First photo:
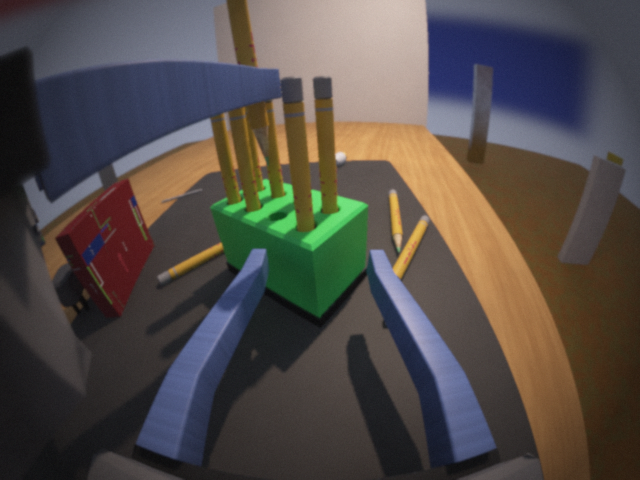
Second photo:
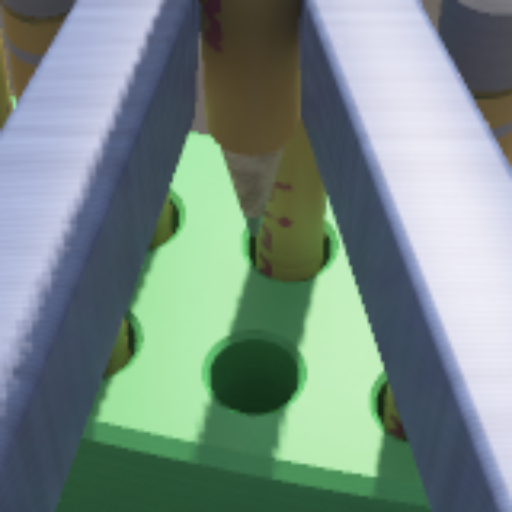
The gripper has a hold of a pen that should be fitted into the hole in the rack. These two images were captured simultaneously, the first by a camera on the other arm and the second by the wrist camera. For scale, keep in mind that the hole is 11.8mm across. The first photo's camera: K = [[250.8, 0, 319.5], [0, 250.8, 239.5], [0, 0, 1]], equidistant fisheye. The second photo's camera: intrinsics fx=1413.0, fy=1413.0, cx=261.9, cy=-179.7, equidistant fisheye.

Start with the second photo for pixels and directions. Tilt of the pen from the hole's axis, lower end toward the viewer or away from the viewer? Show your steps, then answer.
Lower end at (254, 233)
30 mm back along its center line: (251, 66)
If it were straight, that would be at (256, 45)
The difference has a component of 19.7 px toward the viewer
At about 7.26 px/mm, that's 19.7 / 7.26 = 2.7 mm
Its back end leans asin(2.7 / 30) = 5° that way, so its lower end points away from the viewer
Answer: away
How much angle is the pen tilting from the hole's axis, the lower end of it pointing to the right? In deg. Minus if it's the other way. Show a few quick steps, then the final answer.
Lower end at (254, 233)
30 mm back along its center line: (251, 66)
If it were straight, that would be at (256, 45)
The difference has a component of 4.7 px to the left
At about 10.32 px/mm, that's 4.7 / 10.32 = 0.5 mm
Its back end leans asin(0.5 / 30) = 1° that way, so its lower end points to the right
Answer: +1
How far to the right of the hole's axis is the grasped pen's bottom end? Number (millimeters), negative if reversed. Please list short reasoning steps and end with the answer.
Lower end at (254, 233), hole at (254, 372)
Gap along the axis ≈ 30.1 mm
Pushed straight in, it lands at (252, 374)
Its miss has a component of 1.7 px to the left
Scale that way ≈ 7.81 px/mm
Offset = 1.7 / 7.81 = 0.2 mm
Answer: -0.2
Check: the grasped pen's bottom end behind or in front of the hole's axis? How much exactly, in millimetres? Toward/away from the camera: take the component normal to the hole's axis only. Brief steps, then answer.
The second photo: lower end at (254, 233), hole at (254, 372)
The first photo: lower end at (268, 165), hole at (277, 215)
Let g be the gap along the axis, d the offset away from the second photo's camera, and s the offset to the right in the second photo
s ≈ -0.2 mm
In the second photo it looks 15.7 mm out along the axis: 0.53 g + 0.85 d = 15.7
In the first photo it looks 26.6 mm out along the axis: 0.89 g + 0.36 d - 0.28 s = 26.6
Solving: g = 29.9 mm, d = -0.2 mm
Answer: in front, 0.2 mm
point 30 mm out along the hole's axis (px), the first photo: (269, 165)
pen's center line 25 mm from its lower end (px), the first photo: (258, 120)
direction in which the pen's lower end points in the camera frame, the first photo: [0.12, 0.77, 0.62]
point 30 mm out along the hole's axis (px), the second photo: (256, 232)
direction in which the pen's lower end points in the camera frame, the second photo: [0.01, 0.76, 0.65]
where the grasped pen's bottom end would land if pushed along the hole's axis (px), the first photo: (276, 215)
